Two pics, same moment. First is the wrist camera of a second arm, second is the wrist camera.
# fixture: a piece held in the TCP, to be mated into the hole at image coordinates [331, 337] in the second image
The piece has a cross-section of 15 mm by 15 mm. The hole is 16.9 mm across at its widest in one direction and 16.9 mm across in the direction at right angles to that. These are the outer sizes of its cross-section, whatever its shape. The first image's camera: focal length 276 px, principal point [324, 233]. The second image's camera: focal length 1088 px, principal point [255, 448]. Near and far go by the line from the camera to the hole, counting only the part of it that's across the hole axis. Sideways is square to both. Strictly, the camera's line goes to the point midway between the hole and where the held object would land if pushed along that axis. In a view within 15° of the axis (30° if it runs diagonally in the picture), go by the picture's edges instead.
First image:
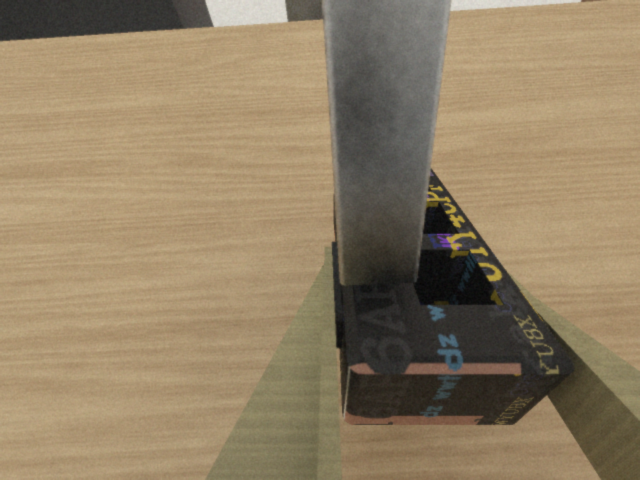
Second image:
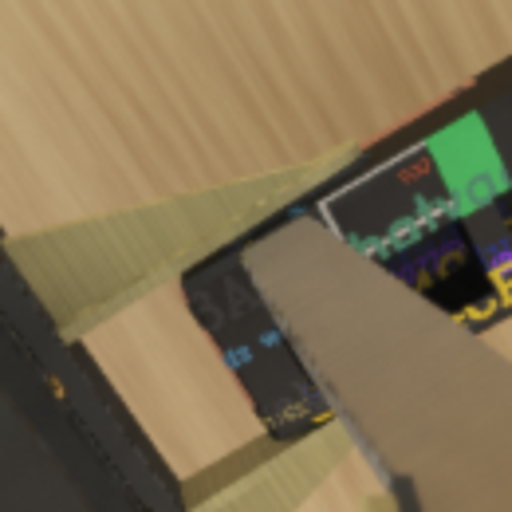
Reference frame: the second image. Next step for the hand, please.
Tilt the piece's tail end 5° left and 5° away from the camera, pivoting on its tip. Shift the piece 2.6 mm right and 16.7 mm away from the camera. Then slide it straight in.
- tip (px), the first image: [374, 260]
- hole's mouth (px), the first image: [447, 274]
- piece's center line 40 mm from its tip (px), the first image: [378, 34]
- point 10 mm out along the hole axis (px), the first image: [461, 239]
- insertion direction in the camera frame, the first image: [0.00, 0.79, 0.61]
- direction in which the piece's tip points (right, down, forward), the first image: [0.08, 0.85, 0.52]
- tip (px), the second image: [292, 269]
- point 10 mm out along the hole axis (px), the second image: [338, 355]
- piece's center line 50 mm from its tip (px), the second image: [346, 328]
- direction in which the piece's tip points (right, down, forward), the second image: [-0.12, -0.32, 0.94]
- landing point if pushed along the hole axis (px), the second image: [290, 263]
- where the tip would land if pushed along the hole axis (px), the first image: [372, 273]
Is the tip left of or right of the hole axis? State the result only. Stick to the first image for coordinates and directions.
left
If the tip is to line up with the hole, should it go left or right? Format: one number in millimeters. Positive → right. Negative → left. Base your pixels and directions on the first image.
15.6
